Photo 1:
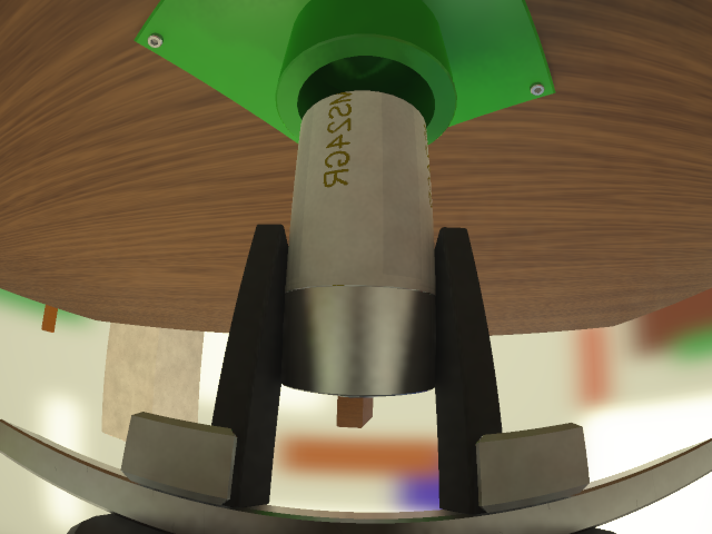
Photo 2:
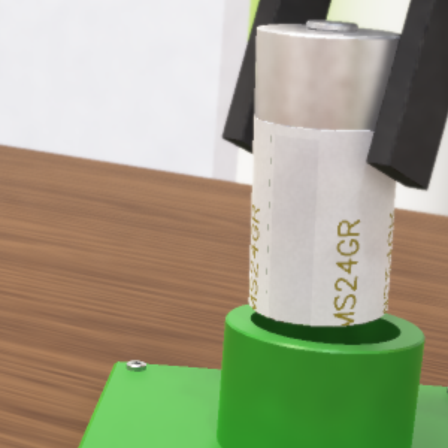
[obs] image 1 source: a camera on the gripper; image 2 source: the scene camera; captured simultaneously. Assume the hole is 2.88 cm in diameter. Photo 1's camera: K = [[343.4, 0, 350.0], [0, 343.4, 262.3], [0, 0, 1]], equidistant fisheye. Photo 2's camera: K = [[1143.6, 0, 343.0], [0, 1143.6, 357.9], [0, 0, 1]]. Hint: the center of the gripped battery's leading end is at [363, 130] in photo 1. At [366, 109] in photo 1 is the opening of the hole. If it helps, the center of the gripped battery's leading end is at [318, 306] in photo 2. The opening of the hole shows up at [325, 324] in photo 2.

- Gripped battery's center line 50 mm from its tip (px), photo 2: [332, 29]
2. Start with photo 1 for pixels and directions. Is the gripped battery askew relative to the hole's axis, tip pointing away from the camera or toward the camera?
Toward
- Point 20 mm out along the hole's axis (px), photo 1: [365, 189]
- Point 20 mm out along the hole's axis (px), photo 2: [336, 219]
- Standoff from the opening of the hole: 3.8 mm
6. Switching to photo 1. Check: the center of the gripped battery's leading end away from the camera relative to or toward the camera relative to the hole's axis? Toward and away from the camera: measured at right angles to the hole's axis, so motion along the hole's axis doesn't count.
Away
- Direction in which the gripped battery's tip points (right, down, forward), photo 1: [0.03, -0.97, 0.24]
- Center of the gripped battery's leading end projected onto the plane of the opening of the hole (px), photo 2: [316, 325]
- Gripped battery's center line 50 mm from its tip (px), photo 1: [358, 386]
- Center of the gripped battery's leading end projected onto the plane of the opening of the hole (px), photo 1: [363, 117]
